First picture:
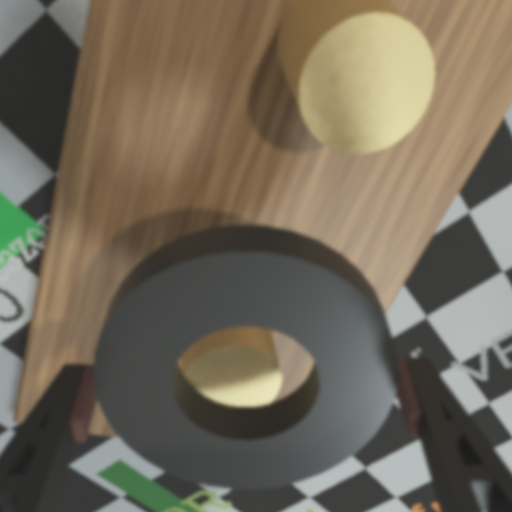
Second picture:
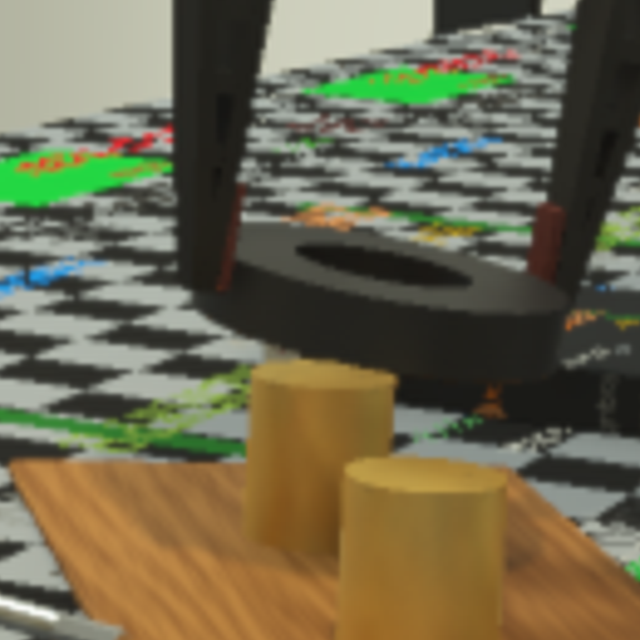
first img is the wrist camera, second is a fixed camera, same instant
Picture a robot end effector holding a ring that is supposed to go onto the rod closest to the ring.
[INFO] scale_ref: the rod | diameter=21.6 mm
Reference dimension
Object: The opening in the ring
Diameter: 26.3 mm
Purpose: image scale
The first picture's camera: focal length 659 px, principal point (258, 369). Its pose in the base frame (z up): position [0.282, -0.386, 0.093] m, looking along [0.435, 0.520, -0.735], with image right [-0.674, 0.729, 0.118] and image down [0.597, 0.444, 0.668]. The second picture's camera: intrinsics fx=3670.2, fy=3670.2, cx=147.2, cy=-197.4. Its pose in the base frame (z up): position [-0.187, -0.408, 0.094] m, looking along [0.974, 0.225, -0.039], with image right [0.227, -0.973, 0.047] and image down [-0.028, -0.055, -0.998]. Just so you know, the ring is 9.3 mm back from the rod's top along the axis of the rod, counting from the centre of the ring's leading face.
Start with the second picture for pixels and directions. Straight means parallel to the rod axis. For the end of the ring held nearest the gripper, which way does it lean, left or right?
right
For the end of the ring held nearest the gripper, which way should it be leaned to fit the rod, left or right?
left
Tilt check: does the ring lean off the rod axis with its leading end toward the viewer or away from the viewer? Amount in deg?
Away, 0.5°
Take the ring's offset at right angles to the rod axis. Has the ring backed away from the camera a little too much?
No
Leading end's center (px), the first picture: (246, 354)
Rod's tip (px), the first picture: (232, 383)
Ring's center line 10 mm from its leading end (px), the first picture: (246, 387)
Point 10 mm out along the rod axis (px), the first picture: (236, 416)
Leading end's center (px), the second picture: (372, 333)
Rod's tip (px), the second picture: (323, 374)
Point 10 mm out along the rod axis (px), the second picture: (326, 308)
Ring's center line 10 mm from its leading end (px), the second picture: (384, 266)
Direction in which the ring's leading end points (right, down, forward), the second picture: [-0.17, 0.98, 0.06]
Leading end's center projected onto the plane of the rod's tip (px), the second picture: (369, 396)
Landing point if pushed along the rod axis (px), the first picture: (241, 324)
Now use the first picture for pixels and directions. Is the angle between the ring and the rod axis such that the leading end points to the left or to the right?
Right
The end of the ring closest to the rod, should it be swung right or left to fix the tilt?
It should be swung left.
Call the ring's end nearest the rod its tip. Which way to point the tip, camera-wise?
Toward the camera.
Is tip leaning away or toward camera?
away
